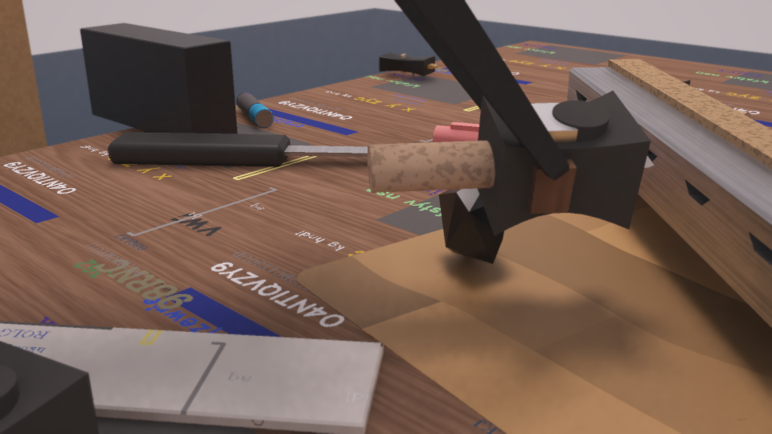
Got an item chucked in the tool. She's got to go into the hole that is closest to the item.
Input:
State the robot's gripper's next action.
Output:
Swing the item's rear end 3 degrees further from the camera, pivoting on its tip. Turn it 14 degrees anticlockwise, as seen from its rear end. Move the item 11.0 mm toward the bottom of the picture and 2.6 mm further from the camera. Then slide it straight in.
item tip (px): [646, 157]
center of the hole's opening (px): [696, 194]
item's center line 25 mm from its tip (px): [562, 161]
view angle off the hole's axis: 66 degrees
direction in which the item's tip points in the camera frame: [0.99, -0.04, 0.10]
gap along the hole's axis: 15.6 mm
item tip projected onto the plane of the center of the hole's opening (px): [700, 156]
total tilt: 3 degrees
